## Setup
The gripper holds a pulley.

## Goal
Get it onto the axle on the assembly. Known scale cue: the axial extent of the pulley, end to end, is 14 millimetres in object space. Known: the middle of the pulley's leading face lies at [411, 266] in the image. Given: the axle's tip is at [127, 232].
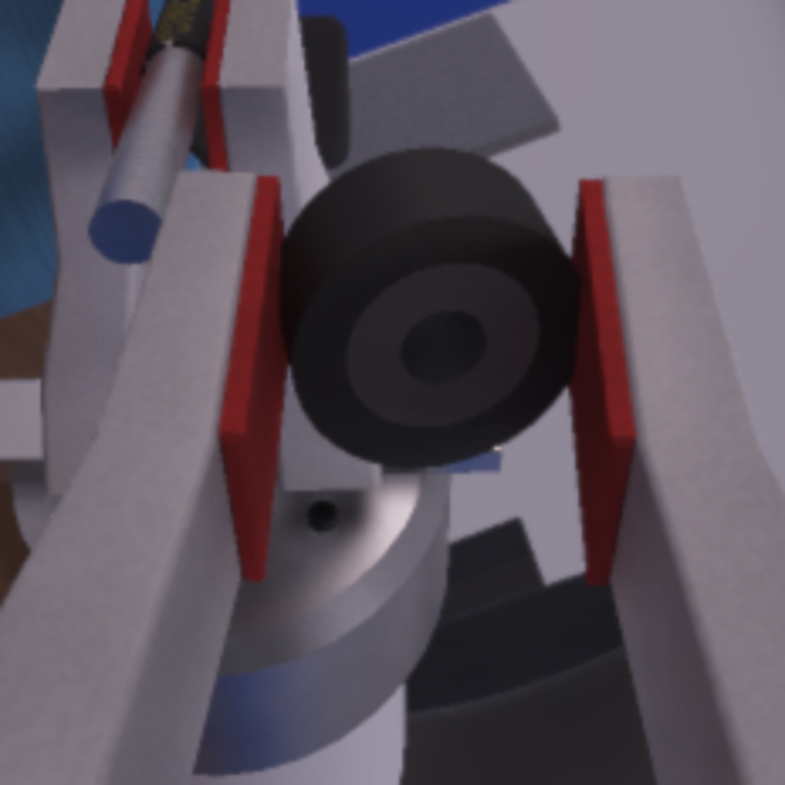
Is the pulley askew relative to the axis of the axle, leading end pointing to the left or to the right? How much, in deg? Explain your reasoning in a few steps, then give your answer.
Leading end at [411, 266]
10 mm back along its center line: [435, 324]
If it were straight, that would be at [414, 326]
The difference has a component of 20.3 px to the right
At about 10.22 px/mm, that's 20.3 / 10.22 = 2.0 mm
Its tail end leans asin(2.0 / 10) = 12° that way, so its leading end points to the left
So: 12 degrees left
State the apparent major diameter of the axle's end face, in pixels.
78
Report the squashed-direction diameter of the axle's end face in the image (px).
64
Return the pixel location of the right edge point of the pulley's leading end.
[541, 266]
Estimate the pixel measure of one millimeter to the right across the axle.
9.7
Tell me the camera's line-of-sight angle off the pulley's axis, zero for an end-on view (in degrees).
37
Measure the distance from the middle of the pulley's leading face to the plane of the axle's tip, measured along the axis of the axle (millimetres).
3.1
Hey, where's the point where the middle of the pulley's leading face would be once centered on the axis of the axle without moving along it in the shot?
[121, 249]
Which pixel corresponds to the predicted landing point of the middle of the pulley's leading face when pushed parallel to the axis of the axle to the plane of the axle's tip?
[410, 249]
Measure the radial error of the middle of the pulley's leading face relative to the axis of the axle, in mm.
29.8
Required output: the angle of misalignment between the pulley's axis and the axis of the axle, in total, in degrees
12
